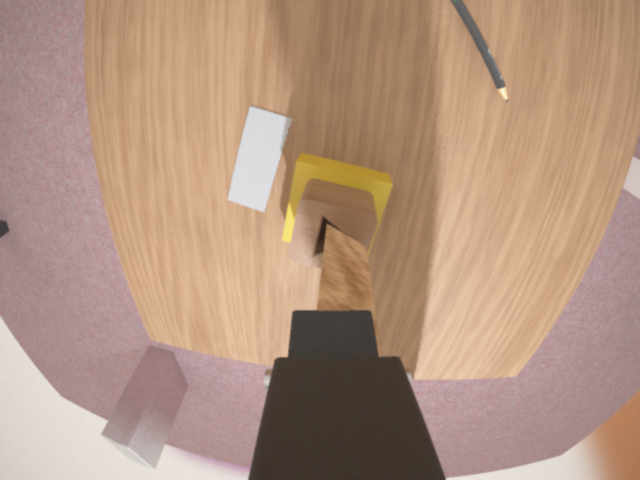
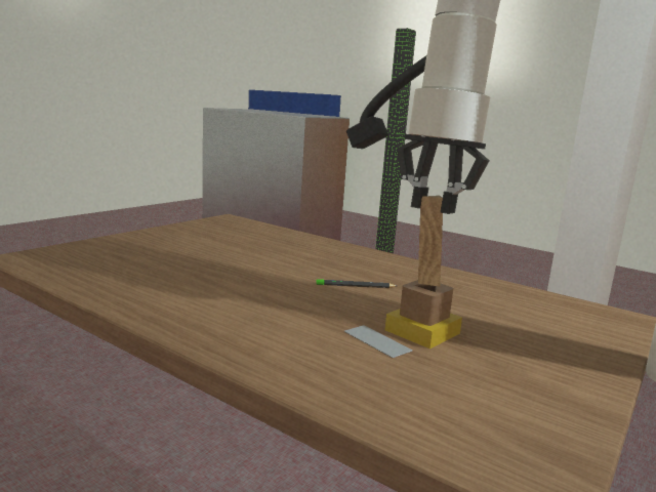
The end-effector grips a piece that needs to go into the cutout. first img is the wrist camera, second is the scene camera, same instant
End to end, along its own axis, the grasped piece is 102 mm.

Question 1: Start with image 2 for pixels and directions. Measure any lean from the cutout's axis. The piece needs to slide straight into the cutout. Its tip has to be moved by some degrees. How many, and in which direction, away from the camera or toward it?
3 degrees, away from the camera.
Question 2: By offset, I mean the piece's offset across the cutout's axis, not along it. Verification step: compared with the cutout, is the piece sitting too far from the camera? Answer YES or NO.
YES
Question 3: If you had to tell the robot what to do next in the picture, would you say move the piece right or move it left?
I'd say move it left.
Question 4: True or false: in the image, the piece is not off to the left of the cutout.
True
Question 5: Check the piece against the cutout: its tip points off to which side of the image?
Right
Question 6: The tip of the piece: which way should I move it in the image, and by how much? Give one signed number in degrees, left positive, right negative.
5°
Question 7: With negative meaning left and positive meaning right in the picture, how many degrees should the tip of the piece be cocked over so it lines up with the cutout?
-5°
